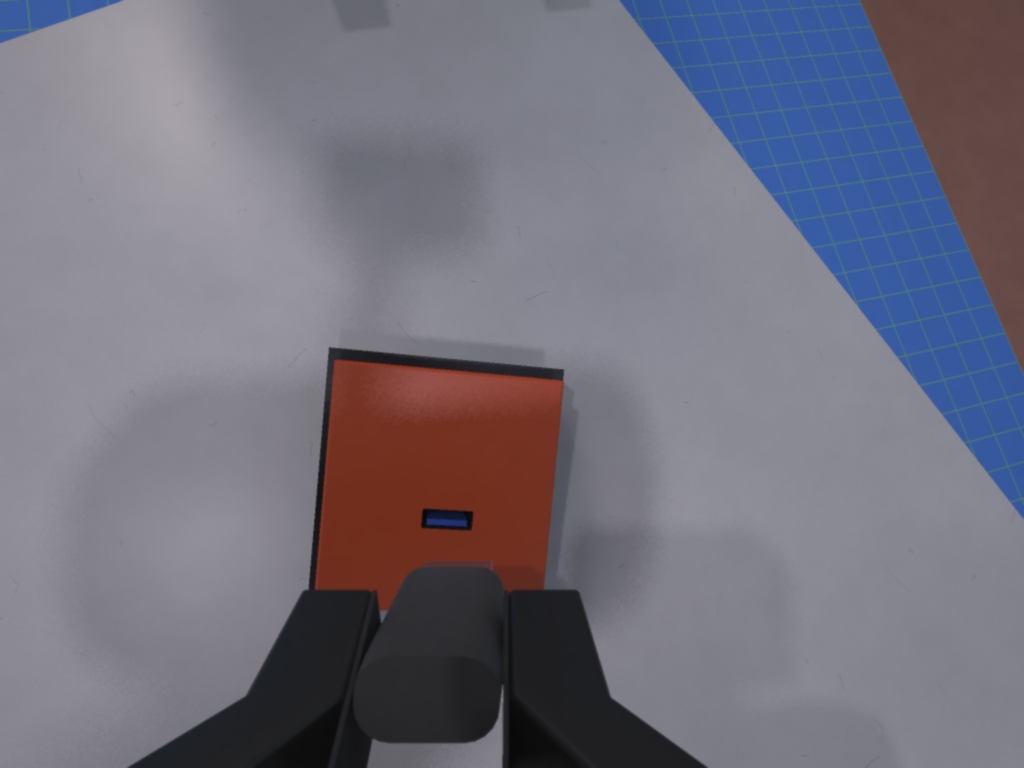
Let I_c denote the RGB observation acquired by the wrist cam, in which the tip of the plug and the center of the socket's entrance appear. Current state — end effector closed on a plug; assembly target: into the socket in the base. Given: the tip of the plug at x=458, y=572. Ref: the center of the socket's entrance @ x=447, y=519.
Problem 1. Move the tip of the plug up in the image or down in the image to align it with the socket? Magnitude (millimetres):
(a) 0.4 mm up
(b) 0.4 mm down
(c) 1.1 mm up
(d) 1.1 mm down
d

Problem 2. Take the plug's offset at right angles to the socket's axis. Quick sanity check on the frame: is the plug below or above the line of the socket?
Above

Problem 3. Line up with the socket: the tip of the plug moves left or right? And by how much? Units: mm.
Right, 0.7 mm

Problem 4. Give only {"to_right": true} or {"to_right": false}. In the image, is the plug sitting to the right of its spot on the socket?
{"to_right": false}

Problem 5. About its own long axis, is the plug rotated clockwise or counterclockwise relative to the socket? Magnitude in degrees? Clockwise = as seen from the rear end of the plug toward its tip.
Counterclockwise, 5 degrees

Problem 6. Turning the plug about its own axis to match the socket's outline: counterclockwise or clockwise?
Clockwise
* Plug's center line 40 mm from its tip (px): x=430, y=683

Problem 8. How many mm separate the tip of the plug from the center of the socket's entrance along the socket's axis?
Unclear from nearly end-on: probably 36 to 53 mm. A side view would help.
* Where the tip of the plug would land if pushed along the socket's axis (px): x=444, y=515
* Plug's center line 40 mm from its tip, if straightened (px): x=486, y=687
